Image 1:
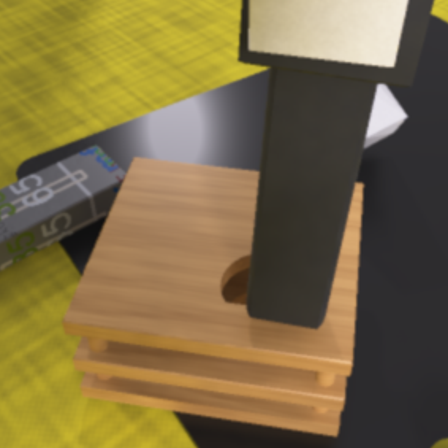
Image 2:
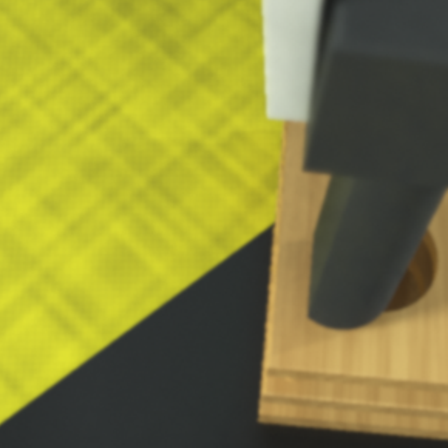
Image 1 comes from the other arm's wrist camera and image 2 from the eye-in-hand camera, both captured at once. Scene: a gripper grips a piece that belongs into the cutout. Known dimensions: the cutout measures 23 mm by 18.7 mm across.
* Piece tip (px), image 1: [286, 305]
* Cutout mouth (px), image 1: [264, 285]
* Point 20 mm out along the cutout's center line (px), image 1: [267, 232]
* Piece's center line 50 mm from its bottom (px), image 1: [312, 145]
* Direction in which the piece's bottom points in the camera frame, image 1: [-0.07, 0.74, 0.67]
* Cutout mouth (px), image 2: [379, 255]
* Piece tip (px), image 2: [340, 278]
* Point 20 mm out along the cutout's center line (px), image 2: [393, 210]
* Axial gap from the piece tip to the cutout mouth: 2.5 mm
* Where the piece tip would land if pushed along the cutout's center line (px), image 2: [339, 283]
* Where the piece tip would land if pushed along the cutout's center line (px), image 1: [285, 311]
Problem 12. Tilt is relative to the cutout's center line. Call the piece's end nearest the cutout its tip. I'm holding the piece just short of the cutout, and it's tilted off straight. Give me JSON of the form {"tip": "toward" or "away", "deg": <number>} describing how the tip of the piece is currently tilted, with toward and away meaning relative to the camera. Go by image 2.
{"tip": "away", "deg": 2}
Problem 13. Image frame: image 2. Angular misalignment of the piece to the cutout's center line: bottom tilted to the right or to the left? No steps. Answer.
Left
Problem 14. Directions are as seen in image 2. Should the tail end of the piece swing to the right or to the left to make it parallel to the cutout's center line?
Left
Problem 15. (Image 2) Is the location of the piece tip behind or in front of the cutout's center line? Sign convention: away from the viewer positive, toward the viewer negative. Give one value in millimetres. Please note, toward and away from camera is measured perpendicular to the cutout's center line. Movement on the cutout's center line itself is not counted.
-8.0
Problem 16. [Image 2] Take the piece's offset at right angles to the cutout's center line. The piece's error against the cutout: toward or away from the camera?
Toward
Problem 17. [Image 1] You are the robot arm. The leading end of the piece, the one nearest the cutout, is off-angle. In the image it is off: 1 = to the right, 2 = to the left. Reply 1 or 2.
2
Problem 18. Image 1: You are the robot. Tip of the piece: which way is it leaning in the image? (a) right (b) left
b
